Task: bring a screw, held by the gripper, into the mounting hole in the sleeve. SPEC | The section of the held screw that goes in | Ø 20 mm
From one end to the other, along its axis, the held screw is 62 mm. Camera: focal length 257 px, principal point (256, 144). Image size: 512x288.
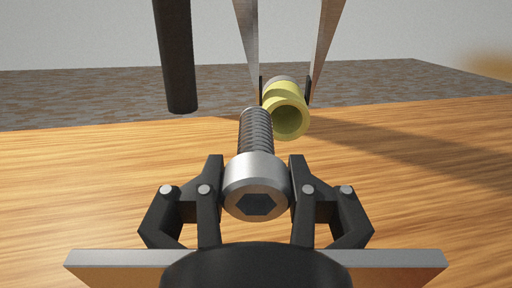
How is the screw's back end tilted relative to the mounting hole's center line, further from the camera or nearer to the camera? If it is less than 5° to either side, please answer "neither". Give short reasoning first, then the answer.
If it were straight, the screw would be seen about 28° from end-on
It's seen about 36° from end-on
Its back end leans 36 - 28 = 8° further from the camera, so its tip points nearer to the camera
Final answer: further
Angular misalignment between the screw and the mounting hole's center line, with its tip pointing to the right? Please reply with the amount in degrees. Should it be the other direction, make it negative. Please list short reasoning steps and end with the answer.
Tip at (255, 119)
50 mm back along its center line: (256, 183)
If it were straight, that would be at (253, 173)
The difference has a component of 1.6 px to the right
At about 2.21 px/mm, that's 1.6 / 2.21 = 0.7 mm
Its back end leans asin(0.7 / 50) = 1° that way, so its tip points to the left
Final answer: -1
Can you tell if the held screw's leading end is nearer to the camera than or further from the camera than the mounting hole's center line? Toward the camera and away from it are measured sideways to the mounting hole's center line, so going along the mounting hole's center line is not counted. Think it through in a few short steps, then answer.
Tip at (255, 119), mounting hole at (286, 121)
Gap along the axis ≈ 6.3 mm
Pushed straight in, it lands at (255, 114)
Its miss has a component of 8.8 px nearer to the camera
Scale that way ≈ 1.41 px/mm
Offset = 8.8 / 1.41 = 6.2 mm
Final answer: nearer
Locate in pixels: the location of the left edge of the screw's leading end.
(240, 120)
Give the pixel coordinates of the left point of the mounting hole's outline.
(269, 122)
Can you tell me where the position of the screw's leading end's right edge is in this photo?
(270, 118)
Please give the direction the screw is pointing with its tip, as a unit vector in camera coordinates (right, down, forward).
[0.00, -0.66, 0.75]
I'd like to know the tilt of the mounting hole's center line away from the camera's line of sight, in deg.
29
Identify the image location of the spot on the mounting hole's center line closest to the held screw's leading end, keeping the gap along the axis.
(286, 126)
